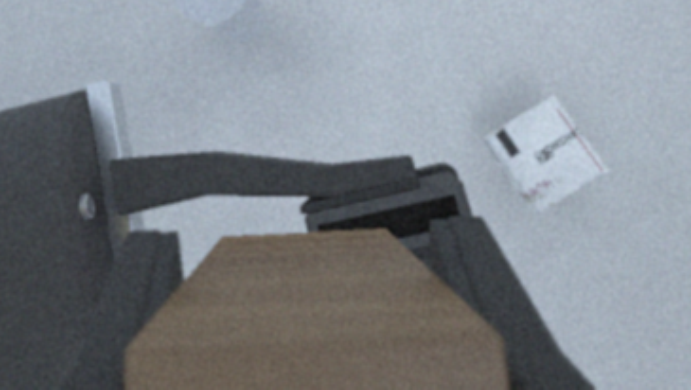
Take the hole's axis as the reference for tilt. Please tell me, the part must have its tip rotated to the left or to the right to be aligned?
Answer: To the right.
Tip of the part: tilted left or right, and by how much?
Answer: Left by 6.7°
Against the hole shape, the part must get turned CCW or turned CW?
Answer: CCW
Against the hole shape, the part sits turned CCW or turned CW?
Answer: CW
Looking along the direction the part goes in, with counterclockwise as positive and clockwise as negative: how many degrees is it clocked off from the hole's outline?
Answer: -10.1°
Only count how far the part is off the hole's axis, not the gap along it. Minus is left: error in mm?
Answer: -14 mm
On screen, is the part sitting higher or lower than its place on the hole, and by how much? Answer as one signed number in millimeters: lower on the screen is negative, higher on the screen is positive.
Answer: -1 mm
